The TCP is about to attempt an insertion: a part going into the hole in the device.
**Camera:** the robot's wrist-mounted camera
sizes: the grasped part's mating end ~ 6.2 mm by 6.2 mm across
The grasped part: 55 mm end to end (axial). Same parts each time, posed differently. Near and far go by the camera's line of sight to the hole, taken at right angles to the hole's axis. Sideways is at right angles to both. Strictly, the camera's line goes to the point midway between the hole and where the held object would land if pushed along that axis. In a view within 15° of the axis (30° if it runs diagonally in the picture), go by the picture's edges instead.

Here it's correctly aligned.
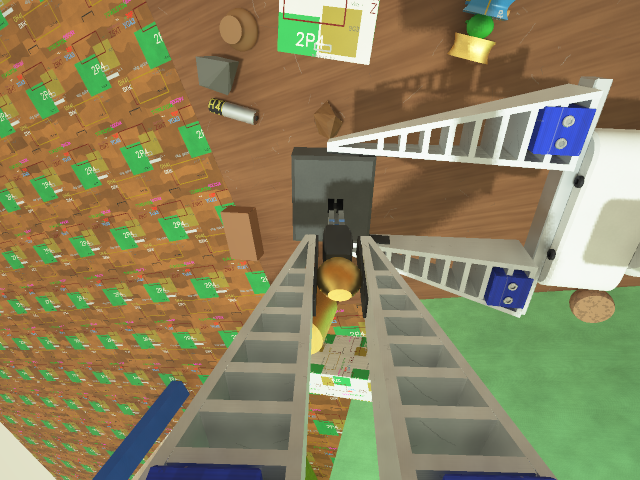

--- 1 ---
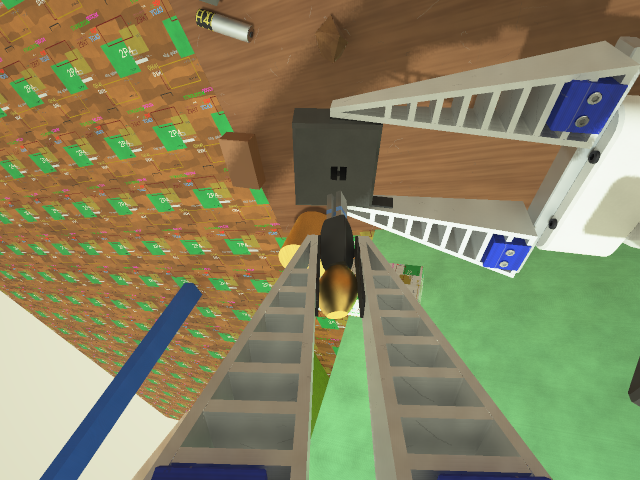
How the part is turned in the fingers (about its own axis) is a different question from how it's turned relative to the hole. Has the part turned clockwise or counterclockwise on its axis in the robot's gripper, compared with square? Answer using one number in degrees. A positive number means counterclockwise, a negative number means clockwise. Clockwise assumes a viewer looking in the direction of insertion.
26
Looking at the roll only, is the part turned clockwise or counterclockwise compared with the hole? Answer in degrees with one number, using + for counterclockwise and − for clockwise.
26
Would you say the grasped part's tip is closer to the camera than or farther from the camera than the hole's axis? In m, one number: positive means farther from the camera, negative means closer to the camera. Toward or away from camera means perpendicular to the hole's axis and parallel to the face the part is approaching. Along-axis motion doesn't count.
0.0010
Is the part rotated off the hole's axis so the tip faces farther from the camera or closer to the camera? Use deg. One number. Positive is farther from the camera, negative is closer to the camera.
-4
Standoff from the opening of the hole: 0.0163 m

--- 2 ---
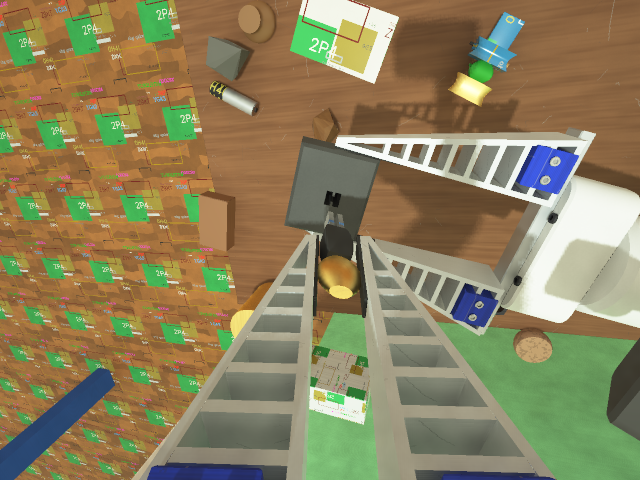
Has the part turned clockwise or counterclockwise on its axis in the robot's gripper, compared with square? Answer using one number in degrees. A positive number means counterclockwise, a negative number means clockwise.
-16
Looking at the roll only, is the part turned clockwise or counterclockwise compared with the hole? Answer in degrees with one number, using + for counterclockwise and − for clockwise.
-3
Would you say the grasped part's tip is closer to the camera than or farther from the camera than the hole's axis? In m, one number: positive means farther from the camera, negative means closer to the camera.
0.0023
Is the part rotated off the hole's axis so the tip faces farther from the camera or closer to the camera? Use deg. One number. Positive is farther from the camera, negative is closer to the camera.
0
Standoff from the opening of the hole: 0.0190 m

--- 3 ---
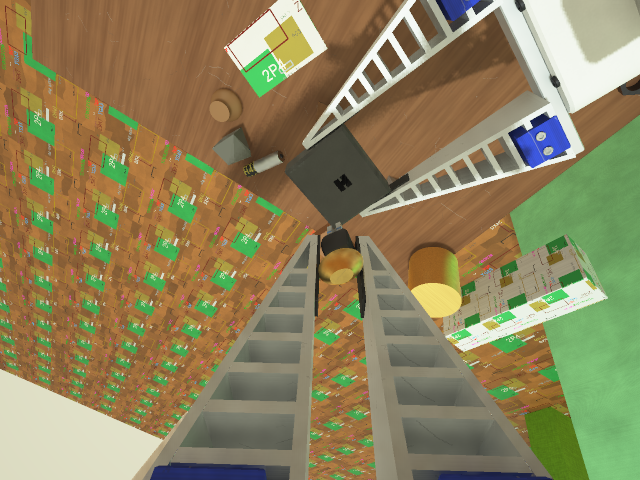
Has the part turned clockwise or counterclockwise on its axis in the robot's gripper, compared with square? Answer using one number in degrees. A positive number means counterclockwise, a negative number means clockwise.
25
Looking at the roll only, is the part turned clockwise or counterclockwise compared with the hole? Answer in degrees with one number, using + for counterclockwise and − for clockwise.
-15
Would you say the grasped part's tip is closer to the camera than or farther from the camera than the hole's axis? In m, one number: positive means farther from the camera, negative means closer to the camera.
0.0088
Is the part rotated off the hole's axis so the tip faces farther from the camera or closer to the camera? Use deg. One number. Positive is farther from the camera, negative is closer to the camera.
13
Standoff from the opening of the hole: 0.0352 m

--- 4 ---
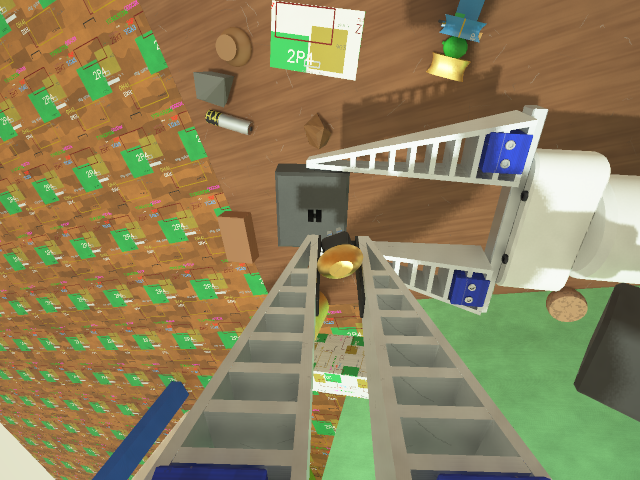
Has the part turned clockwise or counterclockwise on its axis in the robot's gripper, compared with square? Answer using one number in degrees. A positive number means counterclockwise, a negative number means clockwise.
21
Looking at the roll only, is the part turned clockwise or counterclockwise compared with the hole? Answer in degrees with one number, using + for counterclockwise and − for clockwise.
21
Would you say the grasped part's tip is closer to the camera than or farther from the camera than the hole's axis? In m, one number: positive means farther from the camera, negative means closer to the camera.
-0.0045
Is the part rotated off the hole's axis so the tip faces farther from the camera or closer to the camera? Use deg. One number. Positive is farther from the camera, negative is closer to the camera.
18
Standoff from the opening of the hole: 0.0304 m

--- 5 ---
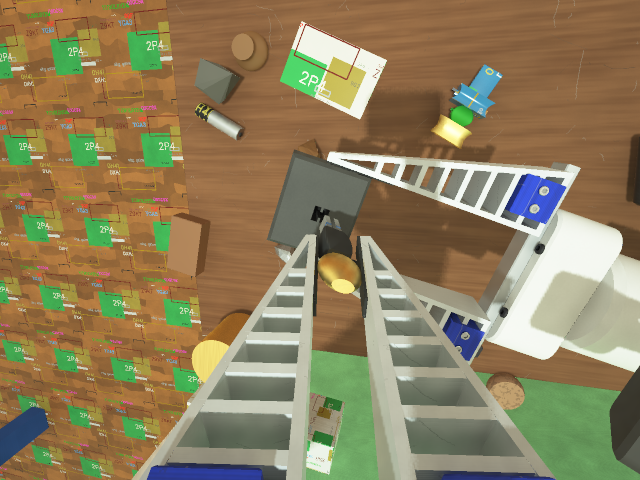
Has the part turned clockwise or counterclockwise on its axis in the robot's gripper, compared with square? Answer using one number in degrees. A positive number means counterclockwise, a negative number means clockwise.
-22
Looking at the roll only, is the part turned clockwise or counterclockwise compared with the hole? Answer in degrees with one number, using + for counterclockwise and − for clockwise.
-4
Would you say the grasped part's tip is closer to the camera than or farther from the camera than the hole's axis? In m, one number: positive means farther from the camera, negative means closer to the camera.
0.0018
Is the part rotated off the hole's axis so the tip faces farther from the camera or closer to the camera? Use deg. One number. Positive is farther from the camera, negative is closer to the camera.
-2
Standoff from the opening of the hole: 0.0094 m

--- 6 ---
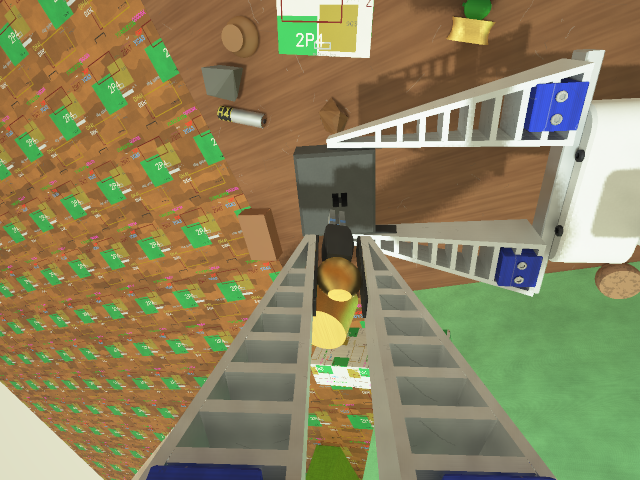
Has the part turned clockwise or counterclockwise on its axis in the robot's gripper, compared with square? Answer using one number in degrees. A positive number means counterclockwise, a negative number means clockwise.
-8
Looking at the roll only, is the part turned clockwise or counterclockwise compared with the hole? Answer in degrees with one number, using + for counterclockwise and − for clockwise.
-13
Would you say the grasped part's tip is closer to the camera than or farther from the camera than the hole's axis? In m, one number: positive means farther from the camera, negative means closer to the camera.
0.0000
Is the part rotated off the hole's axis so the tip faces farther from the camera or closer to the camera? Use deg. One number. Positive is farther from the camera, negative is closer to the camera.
1
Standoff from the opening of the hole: 0.0182 m

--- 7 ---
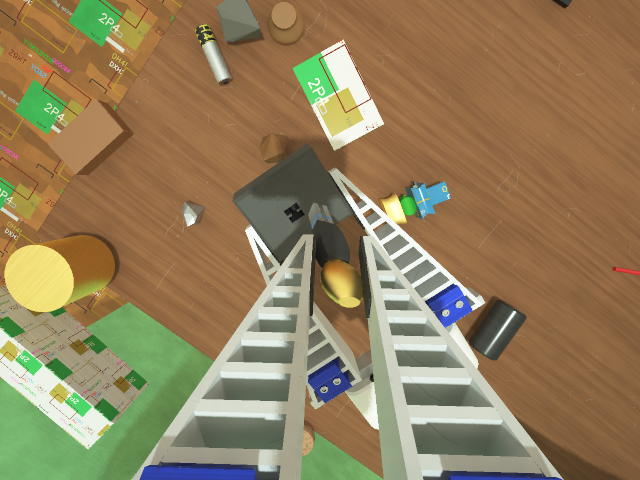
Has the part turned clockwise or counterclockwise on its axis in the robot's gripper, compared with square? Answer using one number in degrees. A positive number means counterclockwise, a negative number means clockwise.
-21
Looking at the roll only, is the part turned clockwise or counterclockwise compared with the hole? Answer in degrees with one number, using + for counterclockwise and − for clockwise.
38
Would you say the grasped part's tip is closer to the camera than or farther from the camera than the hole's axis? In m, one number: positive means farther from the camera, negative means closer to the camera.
-0.0008
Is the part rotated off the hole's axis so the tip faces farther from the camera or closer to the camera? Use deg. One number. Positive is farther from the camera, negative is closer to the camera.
-13
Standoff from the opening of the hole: 0.0121 m
